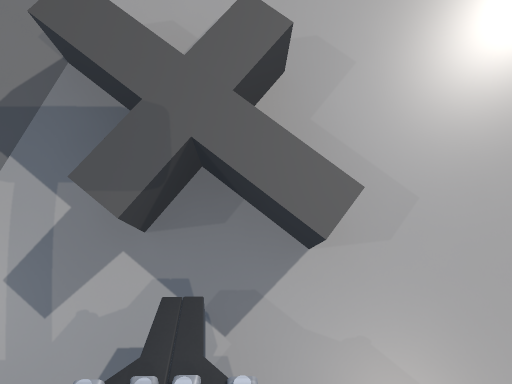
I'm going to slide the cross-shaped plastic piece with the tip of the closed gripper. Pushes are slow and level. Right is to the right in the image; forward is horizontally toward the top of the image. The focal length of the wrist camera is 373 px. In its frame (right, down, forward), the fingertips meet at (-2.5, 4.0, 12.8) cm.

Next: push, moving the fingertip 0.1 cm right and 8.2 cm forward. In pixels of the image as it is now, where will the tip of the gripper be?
(197, 91)

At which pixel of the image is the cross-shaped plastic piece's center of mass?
(194, 115)

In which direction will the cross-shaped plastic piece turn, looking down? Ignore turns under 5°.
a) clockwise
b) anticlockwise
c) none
c
